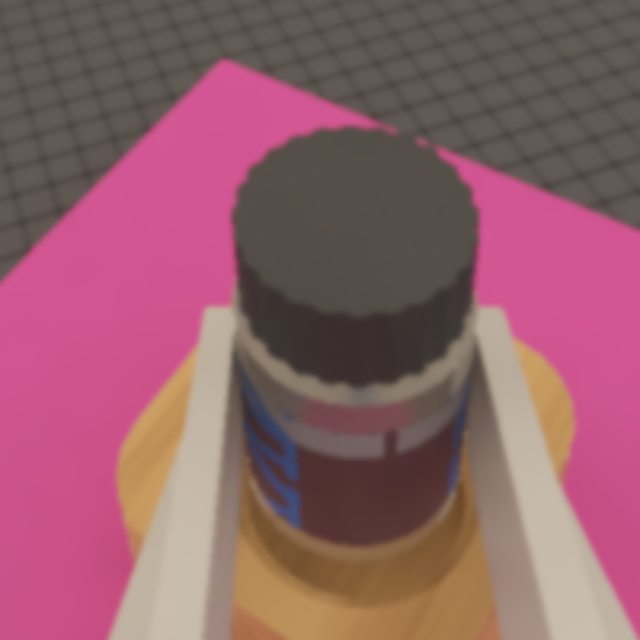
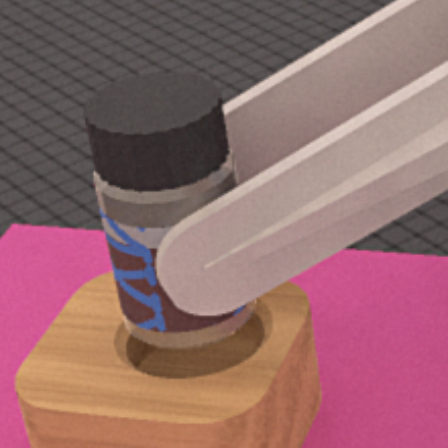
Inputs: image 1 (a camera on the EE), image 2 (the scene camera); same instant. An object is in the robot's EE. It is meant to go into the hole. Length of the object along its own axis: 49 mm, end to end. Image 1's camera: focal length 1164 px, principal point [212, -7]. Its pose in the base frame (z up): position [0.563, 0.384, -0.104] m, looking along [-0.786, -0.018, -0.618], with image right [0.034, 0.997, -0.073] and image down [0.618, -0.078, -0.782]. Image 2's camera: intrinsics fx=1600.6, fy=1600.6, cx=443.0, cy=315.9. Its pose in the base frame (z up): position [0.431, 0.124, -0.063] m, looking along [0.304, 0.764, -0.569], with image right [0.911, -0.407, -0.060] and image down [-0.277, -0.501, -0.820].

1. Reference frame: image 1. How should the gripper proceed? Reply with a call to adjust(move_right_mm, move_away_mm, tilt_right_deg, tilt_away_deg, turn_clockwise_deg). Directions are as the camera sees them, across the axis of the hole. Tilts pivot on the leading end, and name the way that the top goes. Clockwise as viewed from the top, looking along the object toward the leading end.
adjust(0.3, 0.0, 0, 0, 0)
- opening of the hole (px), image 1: [354, 479]
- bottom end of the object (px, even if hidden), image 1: [352, 463]
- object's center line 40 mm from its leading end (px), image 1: [353, 266]
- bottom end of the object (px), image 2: [191, 316]
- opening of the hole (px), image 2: [194, 330]
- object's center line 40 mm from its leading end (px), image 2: [160, 143]
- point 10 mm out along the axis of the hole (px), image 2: [186, 290]
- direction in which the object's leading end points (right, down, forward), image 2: [0.06, 0.82, 0.57]
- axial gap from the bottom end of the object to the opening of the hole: 4 mm
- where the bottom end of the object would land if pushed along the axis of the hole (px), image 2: [194, 331]
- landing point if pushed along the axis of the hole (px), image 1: [352, 479]
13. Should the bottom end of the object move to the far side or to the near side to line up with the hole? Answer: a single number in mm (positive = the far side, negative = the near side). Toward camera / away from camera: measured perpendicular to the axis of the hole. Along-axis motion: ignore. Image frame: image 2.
0
